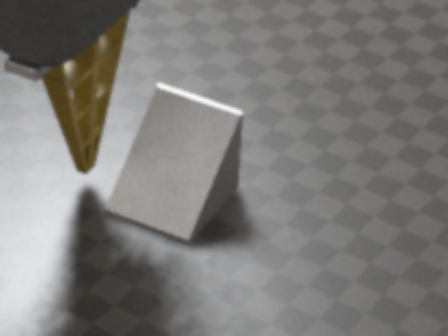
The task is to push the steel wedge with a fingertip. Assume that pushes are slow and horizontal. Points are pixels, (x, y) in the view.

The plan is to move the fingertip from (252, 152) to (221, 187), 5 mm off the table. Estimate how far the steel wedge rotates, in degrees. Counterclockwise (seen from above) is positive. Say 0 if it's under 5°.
-39
